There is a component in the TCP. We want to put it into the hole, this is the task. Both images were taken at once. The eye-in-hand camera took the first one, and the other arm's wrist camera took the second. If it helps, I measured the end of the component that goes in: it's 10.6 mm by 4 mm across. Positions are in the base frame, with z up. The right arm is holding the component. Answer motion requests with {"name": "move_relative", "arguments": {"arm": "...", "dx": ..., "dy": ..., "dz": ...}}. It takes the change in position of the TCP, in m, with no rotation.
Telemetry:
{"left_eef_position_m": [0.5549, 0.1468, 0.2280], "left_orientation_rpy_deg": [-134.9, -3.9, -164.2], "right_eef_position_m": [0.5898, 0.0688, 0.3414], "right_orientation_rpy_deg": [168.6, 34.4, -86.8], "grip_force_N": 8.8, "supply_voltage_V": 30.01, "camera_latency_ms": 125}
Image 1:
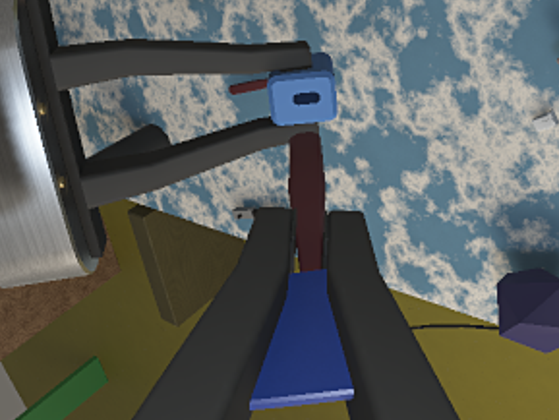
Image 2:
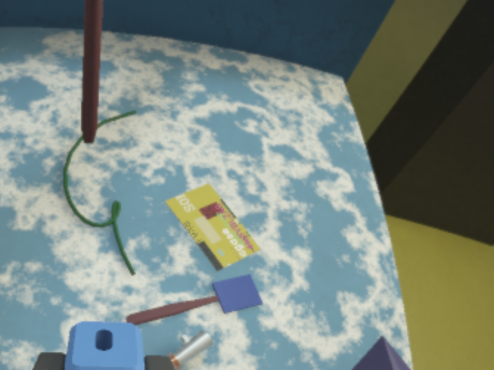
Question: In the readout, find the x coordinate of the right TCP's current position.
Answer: 0.5898
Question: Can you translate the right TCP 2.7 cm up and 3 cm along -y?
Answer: {"name": "move_relative", "arguments": {"arm": "right", "dx": 0.0000, "dy": -0.0300, "dz": 0.0270}}
